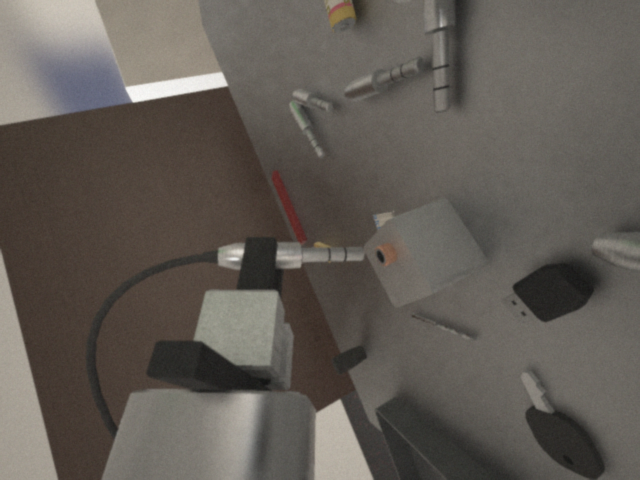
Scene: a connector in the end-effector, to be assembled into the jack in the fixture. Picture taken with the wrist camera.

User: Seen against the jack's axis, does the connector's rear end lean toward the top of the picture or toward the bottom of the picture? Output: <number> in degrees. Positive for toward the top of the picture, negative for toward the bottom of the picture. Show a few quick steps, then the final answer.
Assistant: Tip at (362, 253)
50 mm back along its center line: (252, 256)
If it were straight, that would be at (260, 296)
The difference has a component of 40.8 px toward the top of the picture
At about 2.4 px/mm, that's 40.8 / 2.4 = 17.0 mm
Its rear end leans asin(17.0 / 50) = 20° that way, so its tip points toward the bottom of the picture
Answer: 20
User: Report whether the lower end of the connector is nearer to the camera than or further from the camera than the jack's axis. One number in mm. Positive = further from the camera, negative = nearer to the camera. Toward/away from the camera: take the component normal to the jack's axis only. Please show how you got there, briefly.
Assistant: Tip at (362, 253), jack at (380, 256)
Gap along the axis ≈ 12.0 mm
Pushed straight in, it lands at (384, 245)
Its miss has a component of 8.1 px nearer to the camera
Scale that way ≈ 0.99 px/mm
Offset = 8.1 / 0.99 = 8.2 mm
Answer: -8.2
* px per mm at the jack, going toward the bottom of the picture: 2.0
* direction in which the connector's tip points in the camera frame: [0.97, -0.01, 0.26]
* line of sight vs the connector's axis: 67 deg
